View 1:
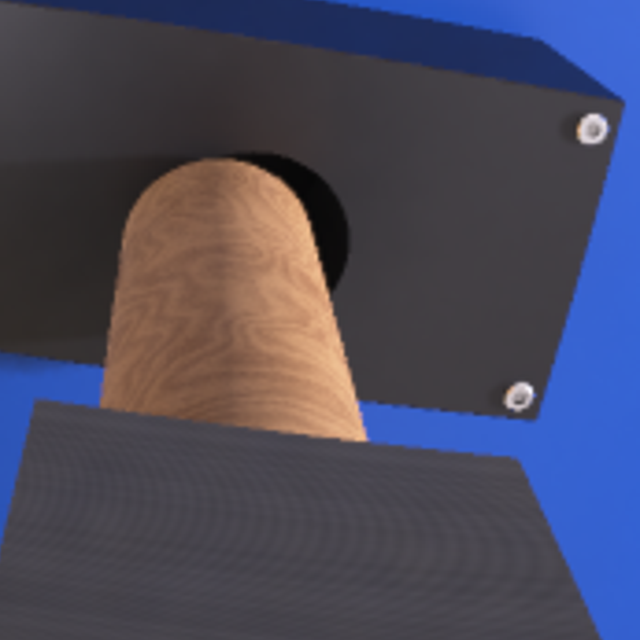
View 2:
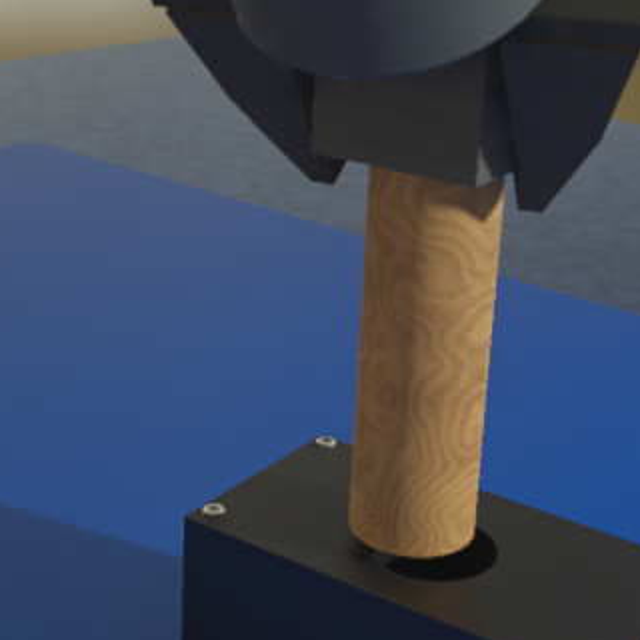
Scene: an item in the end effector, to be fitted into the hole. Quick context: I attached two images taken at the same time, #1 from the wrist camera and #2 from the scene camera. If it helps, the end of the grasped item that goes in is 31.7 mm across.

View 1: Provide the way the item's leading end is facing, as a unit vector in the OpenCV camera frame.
[-0.03, -0.32, 0.95]
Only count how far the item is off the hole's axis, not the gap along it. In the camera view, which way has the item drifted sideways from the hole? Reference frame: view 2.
To the left
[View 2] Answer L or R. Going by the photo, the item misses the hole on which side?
L
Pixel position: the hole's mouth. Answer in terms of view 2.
(431, 546)
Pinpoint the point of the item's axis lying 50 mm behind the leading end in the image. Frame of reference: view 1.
(226, 390)
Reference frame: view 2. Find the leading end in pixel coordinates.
(411, 524)
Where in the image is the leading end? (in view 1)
(217, 249)
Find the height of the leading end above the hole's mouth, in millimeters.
4.1 mm
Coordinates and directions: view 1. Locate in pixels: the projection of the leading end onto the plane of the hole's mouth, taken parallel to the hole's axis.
(217, 241)
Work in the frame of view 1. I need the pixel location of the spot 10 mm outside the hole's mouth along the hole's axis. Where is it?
(255, 267)
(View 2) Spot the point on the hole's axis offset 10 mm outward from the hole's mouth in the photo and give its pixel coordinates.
(434, 510)
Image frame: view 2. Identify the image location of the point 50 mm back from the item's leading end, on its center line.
(424, 340)
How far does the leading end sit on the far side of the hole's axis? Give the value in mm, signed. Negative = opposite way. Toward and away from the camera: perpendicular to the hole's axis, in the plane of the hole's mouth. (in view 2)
2.7
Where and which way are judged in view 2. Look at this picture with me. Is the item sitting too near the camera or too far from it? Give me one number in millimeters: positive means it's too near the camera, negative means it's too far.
-2.7 mm
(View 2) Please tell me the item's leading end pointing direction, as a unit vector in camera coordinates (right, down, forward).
[-0.04, 0.96, 0.29]
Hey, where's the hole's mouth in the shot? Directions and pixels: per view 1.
(252, 245)
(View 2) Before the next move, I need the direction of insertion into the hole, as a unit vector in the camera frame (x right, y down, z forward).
[-0.04, 0.96, 0.29]
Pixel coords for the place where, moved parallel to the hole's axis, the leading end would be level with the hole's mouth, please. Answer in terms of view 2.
(410, 538)
